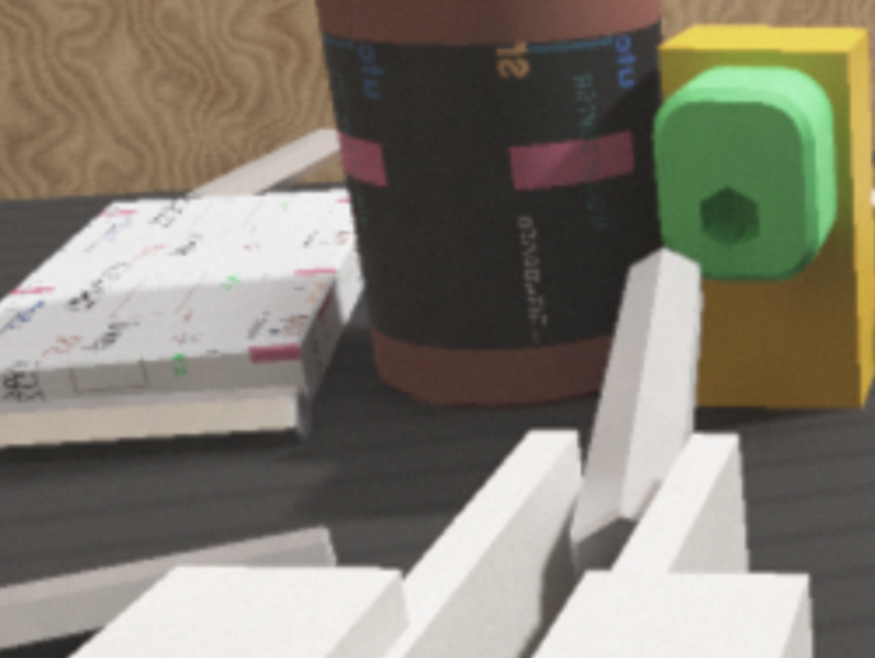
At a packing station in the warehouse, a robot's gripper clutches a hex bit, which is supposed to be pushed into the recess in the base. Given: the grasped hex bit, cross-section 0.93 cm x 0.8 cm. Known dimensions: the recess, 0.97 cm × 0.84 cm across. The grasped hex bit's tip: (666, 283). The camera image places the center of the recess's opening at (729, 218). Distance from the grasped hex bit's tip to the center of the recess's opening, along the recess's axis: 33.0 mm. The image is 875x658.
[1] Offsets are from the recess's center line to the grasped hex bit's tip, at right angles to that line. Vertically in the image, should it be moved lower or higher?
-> Lower
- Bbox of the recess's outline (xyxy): [699, 188, 759, 248]
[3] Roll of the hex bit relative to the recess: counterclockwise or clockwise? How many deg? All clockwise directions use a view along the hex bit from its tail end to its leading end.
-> 0 degrees
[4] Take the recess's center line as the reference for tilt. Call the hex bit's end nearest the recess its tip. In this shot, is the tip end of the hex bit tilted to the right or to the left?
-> It's tilted to the left.
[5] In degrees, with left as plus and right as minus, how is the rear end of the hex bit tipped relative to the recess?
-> -12°
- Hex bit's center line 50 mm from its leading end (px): (641, 452)
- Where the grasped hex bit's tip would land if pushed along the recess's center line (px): (726, 211)
